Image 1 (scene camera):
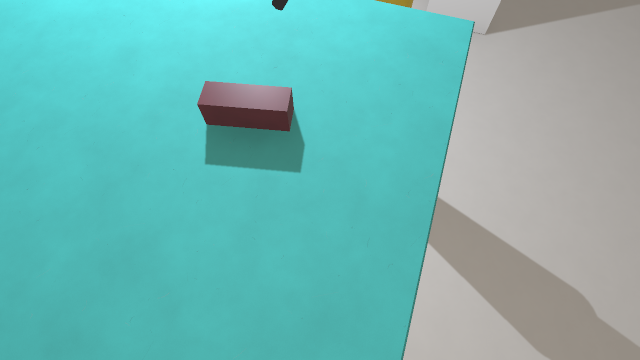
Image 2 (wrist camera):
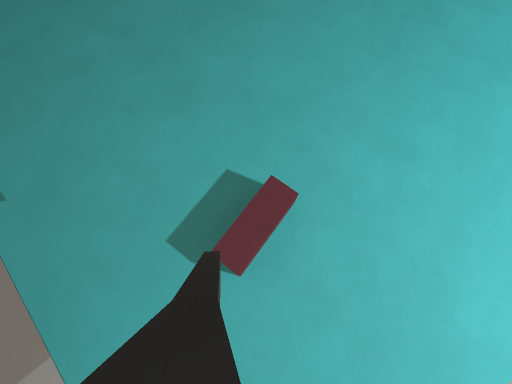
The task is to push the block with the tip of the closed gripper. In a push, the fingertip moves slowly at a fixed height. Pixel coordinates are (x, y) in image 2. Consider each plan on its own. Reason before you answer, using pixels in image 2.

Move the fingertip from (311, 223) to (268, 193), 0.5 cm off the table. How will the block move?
Center of mass: (255, 225)
Looking along the push, its line passes 3.9 cm right of the center of mass.
Pushing on the right turns it counterclockwise.
Answer: It slides, and turns counterclockwise by about 30° (seen from above).

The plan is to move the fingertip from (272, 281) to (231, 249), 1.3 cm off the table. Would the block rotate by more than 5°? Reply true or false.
Center of mass: (255, 225)
Looking along the push, its line passes 3.3 cm left of the center of mass.
Pushing on the left turns it clockwise.
Answer: true

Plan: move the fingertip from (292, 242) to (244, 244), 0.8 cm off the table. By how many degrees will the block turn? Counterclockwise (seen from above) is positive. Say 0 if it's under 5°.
Center of mass: (255, 225)
Looking along the push, its line passes 1.7 cm left of the center of mass.
Pushing on the left turns it clockwise.
Answer: -22

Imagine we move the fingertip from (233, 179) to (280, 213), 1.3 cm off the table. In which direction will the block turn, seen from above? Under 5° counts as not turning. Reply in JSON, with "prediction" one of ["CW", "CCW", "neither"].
Center of mass: (255, 225)
Looking along the push, its line passes 2.6 cm left of the center of mass.
Pushing on the left turns it clockwise.
Answer: {"prediction": "CW"}

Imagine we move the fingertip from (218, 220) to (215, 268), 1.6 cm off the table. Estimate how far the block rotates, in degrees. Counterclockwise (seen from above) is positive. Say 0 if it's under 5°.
Center of mass: (255, 225)
Looking along the push, its line passes 3.8 cm right of the center of mass.
Pushing on the right turns it counterclockwise.
Answer: 13

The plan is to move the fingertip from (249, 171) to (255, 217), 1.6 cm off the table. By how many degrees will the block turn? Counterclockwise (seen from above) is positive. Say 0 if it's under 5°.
Center of mass: (255, 225)
Looking along the push, its line passes 0.1 cm left of the center of mass.
The fingertip meets that side 46° from head-on, so it slides along it, and the force ends up left of the center of mass.
That turns it clockwise.
Answer: -20
